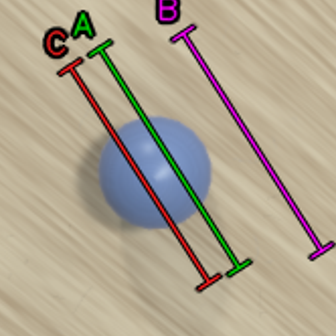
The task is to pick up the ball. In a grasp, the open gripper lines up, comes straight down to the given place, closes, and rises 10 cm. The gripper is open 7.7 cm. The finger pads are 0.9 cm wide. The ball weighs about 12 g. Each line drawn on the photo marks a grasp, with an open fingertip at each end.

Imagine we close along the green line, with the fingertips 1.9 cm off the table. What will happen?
It's held firmly, and lifts cleanly.
